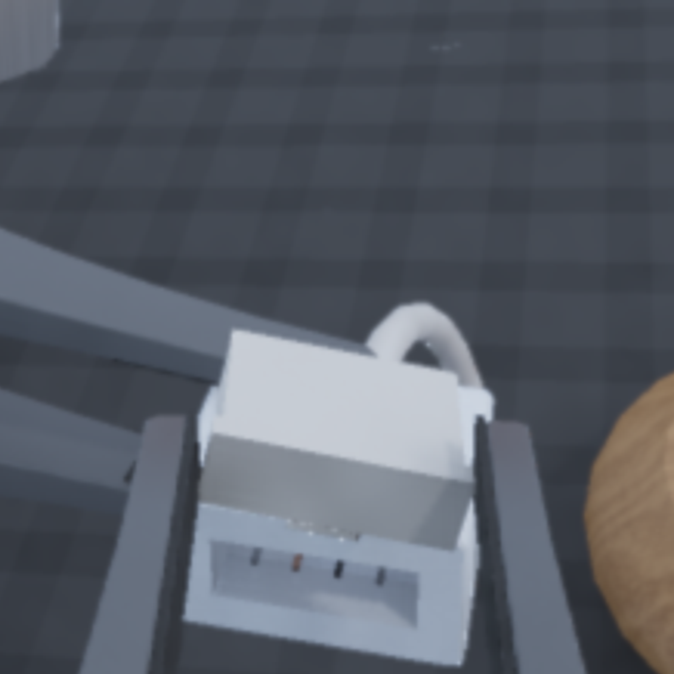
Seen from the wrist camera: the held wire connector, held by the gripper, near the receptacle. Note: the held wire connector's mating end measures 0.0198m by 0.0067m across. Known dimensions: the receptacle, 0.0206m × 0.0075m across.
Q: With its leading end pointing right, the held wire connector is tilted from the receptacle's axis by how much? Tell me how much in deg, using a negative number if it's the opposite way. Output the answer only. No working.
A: -10

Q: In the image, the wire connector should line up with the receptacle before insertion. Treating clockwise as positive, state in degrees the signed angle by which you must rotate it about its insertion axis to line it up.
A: -13°

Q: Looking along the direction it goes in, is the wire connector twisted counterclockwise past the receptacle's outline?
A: No.

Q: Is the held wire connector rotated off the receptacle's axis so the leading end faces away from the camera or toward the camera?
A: Away

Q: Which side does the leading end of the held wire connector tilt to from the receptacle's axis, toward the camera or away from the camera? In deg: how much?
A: Away, 4°

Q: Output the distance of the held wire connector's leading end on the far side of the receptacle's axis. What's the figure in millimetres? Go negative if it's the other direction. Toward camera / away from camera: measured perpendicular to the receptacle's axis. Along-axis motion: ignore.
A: -27

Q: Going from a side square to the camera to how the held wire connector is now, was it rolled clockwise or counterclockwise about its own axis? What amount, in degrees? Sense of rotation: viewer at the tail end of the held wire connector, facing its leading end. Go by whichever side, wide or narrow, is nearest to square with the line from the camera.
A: Clockwise, 12°

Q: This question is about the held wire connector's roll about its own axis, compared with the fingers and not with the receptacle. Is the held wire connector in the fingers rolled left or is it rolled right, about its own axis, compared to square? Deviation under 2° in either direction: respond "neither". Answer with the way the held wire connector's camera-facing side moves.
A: Right

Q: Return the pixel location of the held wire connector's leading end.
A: [336, 380]

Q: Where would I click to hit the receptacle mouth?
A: [312, 584]

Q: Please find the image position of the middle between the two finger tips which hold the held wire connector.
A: [335, 448]

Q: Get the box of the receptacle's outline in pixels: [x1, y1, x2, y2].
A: [209, 539, 418, 629]

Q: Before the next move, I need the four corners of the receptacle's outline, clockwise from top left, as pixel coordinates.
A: [209, 539], [418, 572], [417, 629], [212, 595]

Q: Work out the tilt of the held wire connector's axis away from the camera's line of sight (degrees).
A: 37°

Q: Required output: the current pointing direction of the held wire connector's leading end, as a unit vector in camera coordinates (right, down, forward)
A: [0.05, -0.41, 0.91]

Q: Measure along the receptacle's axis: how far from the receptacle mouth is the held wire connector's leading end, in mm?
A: 2 mm

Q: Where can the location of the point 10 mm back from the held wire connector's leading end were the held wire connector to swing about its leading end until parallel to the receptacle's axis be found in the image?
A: [313, 458]

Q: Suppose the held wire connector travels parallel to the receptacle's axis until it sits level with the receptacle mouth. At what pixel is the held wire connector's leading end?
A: [341, 365]
